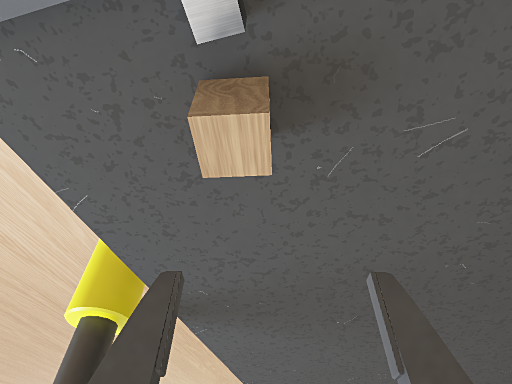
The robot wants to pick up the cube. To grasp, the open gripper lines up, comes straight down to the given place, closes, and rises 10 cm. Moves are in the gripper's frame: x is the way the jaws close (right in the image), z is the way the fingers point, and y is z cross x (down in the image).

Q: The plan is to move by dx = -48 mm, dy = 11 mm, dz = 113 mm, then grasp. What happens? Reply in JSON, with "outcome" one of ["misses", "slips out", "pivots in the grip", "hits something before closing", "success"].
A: {"outcome": "hits something before closing"}

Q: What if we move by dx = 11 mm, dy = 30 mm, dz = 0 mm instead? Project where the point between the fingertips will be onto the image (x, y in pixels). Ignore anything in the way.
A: (299, 310)

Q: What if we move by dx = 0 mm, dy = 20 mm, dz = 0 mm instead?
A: (273, 300)

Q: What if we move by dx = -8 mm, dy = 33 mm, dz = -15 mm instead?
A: (253, 350)

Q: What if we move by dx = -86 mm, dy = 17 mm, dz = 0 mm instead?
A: (65, 295)

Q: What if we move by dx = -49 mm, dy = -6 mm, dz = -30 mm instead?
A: (108, 355)

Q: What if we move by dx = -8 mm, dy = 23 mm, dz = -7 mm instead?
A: (253, 319)

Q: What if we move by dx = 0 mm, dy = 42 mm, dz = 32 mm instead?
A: (271, 261)

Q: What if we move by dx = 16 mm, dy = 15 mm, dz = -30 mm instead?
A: (324, 379)
